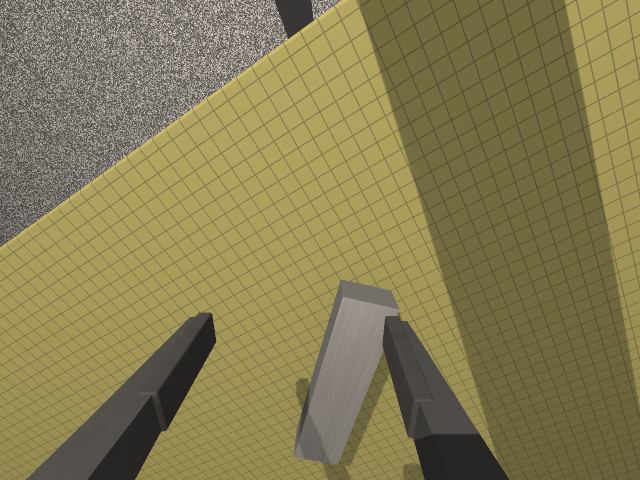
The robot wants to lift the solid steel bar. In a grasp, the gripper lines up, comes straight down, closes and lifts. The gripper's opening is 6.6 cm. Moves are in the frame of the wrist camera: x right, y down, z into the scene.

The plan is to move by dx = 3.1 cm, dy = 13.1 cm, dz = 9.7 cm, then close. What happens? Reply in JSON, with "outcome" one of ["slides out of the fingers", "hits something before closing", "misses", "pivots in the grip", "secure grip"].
{"outcome": "misses"}

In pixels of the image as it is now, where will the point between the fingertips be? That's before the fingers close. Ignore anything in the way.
(349, 459)

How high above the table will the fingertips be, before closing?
0.9 cm

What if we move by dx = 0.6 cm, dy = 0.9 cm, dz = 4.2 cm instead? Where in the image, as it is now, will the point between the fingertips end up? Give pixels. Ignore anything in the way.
(315, 319)

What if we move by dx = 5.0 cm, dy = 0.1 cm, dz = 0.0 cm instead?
(425, 332)

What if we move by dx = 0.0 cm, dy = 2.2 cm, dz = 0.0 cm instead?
(298, 384)

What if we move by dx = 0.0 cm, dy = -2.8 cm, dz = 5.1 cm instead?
(305, 251)

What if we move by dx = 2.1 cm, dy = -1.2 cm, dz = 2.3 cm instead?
(347, 288)

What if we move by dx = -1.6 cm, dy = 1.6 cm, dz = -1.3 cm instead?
(247, 387)

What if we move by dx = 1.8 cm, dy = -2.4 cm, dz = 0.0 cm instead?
(344, 268)
